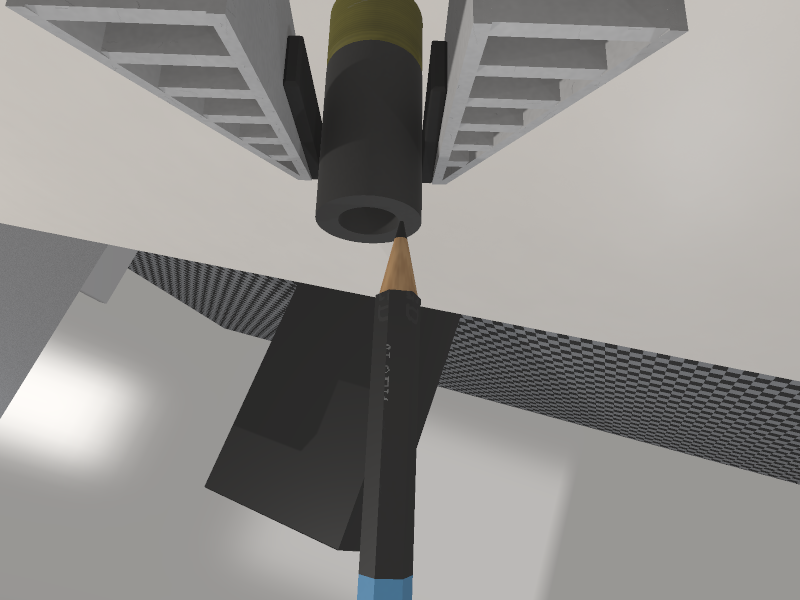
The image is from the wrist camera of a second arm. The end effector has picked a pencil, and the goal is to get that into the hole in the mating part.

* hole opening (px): (368,221)
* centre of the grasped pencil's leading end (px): (401,221)
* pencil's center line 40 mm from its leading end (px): (390,476)
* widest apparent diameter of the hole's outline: 61 px
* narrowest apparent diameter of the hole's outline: 27 px
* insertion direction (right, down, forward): [0.02, -0.95, 0.30]
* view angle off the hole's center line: 64°
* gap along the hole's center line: 2.6 mm
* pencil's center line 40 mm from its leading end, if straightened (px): (396,476)
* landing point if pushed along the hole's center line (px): (401,207)
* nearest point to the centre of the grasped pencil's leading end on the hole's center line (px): (368,235)

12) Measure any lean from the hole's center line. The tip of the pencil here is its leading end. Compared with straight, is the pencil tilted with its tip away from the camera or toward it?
It's tilted with its tip away from the camera.

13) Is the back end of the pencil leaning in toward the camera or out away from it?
toward

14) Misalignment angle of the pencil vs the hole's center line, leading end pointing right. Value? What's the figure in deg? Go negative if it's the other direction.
1

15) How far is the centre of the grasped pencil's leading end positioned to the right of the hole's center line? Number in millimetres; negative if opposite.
5.7

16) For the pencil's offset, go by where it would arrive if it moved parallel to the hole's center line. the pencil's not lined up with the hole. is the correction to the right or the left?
to the left

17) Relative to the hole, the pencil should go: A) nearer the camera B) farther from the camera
B

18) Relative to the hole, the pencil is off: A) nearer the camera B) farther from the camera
A
